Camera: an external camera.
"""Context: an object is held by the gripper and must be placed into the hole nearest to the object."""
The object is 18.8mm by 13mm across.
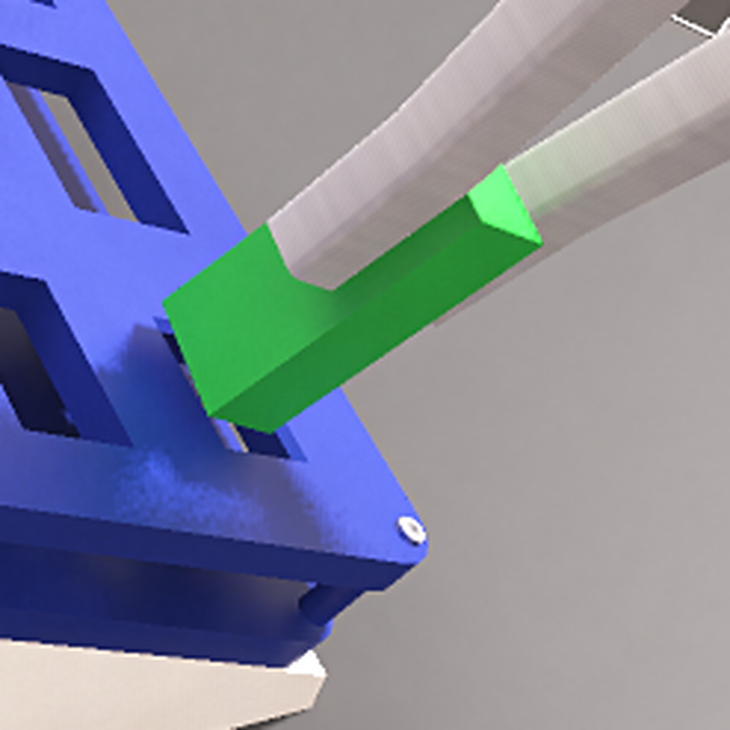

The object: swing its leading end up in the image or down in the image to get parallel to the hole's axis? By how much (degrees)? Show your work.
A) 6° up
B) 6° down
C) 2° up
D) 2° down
Leading end at (214, 367)
10 mm back along its center line: (269, 328)
If it were straight, that would be at (264, 321)
The difference has a component of 8.2 px down in the image
At about 7.68 px/mm, that's 8.2 / 7.68 = 1.1 mm
Its rear end leans asin(1.1 / 10) = 6° that way, so its leading end points up in the image
=> B
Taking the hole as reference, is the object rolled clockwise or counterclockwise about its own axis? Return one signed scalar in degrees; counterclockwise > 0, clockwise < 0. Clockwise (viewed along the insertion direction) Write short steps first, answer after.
Across its leading end, its midline runs from (191, 311) to (238, 425)
Matched to the hole, that would run from (189, 311) to (240, 426)
So it's rolled about 3° clockwise
=> -3
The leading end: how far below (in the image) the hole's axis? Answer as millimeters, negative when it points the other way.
-3.5
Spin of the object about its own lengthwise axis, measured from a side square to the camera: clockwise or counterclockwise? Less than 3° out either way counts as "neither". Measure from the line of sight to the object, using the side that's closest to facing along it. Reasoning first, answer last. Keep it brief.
Across its leading end, its midline runs from (191, 311) to (238, 425)
Square to the camera, that would run from (171, 312) to (258, 423)
So it's rolled about 32° clockwise
=> Clockwise
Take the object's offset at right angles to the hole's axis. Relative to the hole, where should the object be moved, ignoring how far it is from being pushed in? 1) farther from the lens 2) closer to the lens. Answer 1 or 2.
1
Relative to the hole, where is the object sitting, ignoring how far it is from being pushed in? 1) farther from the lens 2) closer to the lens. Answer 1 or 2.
2
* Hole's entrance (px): (230, 389)
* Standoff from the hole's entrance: 3.1 mm
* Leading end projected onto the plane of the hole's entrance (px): (199, 381)
